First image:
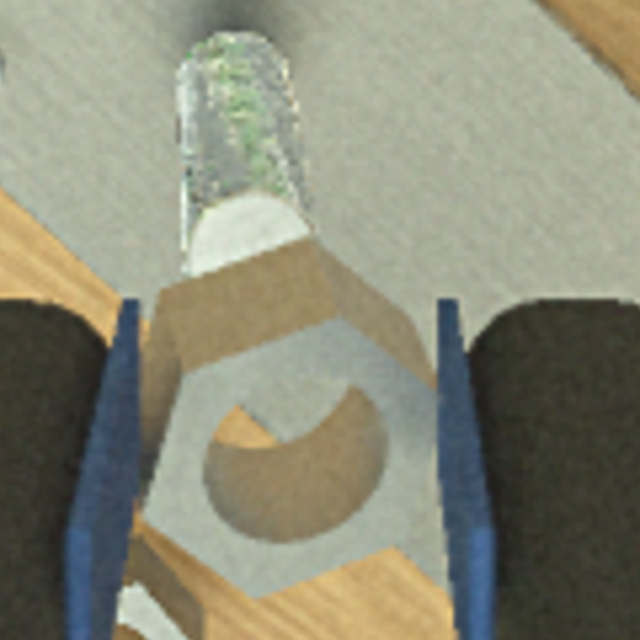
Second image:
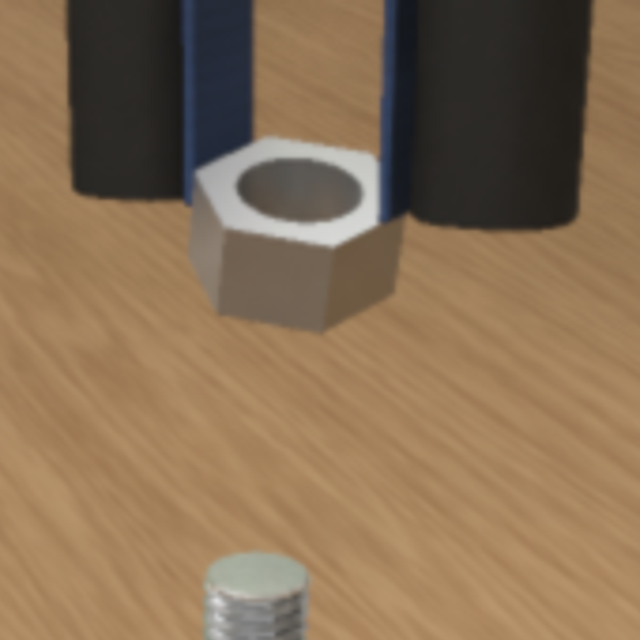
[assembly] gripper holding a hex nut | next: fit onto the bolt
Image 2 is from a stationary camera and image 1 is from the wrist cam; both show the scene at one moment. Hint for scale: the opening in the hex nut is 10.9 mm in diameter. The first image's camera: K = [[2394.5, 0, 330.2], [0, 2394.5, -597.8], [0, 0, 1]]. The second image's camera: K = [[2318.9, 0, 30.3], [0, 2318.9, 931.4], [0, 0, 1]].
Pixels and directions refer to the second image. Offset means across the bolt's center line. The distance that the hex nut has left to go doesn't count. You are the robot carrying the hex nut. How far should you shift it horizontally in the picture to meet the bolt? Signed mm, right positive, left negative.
-2 mm
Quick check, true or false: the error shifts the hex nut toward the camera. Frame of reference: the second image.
False
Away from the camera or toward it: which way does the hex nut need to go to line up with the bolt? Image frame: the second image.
toward
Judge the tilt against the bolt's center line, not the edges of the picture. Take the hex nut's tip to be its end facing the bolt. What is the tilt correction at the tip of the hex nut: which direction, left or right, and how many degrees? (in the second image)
Right, 4°
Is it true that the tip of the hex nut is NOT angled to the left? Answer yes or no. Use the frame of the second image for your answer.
no
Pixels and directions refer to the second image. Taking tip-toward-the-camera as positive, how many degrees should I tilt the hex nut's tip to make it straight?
13 degrees
